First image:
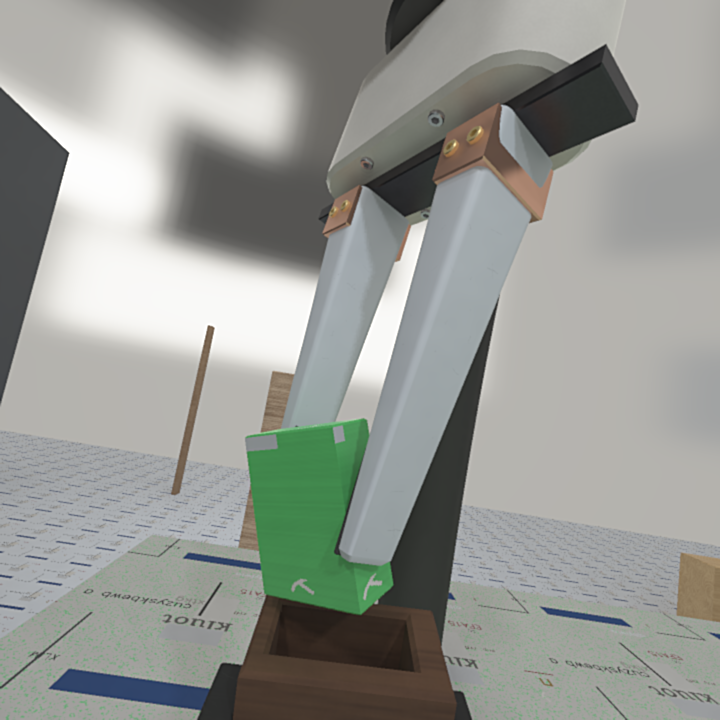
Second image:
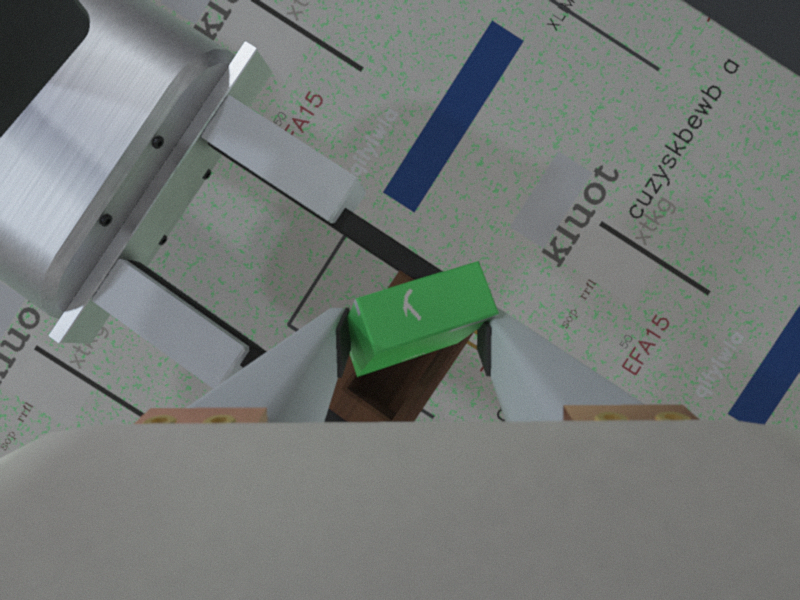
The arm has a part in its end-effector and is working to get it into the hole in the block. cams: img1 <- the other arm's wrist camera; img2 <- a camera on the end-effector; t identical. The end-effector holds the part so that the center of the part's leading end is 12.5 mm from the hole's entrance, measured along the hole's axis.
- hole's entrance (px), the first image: (343, 631)
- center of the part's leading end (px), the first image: (326, 591)
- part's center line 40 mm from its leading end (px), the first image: (306, 447)
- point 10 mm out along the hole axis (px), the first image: (348, 598)
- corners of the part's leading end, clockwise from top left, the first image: (267, 595), (301, 573), (390, 588), (360, 615)
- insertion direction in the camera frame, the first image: [-0.14, 0.99, 0.08]
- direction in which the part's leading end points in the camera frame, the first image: [0.16, 0.98, -0.10]
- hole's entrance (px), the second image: (399, 357)
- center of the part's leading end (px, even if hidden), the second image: (400, 337)
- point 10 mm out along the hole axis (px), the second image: (395, 357)
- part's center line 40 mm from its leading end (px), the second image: (424, 310)
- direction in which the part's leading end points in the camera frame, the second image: [-0.16, 0.23, 0.96]
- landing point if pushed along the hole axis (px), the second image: (405, 339)
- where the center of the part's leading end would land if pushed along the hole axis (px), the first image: (321, 633)
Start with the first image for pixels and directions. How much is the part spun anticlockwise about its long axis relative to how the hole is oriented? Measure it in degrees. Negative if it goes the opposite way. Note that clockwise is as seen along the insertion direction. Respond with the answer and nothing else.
-36
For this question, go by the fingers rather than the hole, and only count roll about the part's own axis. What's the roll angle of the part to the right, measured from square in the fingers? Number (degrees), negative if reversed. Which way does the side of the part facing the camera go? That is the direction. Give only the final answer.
19
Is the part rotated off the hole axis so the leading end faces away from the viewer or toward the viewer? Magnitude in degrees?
toward, 10°
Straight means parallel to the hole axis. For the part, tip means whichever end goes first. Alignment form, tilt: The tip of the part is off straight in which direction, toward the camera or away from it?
The tip is off straight by 10° toward the camera.
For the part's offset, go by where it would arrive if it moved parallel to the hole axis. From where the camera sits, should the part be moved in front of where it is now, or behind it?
behind
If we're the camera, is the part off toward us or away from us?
toward us
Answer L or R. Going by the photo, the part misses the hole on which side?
L
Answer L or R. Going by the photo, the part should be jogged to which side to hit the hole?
R
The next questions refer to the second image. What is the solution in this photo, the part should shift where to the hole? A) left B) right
A
